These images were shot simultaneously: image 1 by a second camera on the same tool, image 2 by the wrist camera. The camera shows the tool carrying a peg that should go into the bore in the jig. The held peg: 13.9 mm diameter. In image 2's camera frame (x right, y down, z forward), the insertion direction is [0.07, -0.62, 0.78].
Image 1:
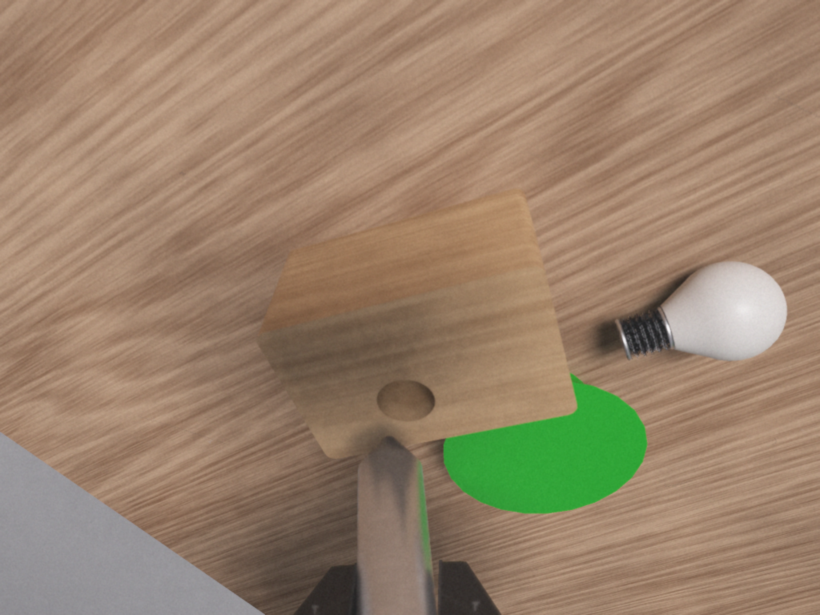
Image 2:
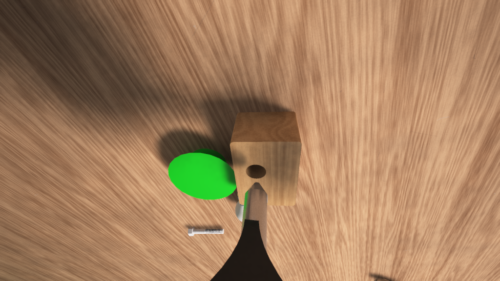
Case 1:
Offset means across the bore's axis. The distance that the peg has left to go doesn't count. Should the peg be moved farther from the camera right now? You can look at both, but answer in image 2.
Yes

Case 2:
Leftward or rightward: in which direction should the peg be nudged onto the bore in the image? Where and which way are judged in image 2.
Leftward

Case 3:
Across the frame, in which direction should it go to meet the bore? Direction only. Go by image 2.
left

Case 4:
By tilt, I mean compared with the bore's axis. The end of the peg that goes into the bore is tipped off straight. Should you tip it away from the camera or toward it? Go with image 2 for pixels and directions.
away

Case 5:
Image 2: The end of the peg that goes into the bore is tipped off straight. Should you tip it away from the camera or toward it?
away
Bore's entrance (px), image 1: [405, 401]
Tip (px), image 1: [388, 442]
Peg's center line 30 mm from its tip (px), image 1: [394, 564]
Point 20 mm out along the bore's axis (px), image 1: [402, 467]
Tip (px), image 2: [256, 183]
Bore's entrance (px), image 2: [256, 171]
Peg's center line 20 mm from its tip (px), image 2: [255, 213]
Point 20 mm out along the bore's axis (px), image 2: [254, 195]
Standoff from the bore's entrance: 0.0133 m
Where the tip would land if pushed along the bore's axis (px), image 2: [257, 168]
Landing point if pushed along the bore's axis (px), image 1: [392, 399]
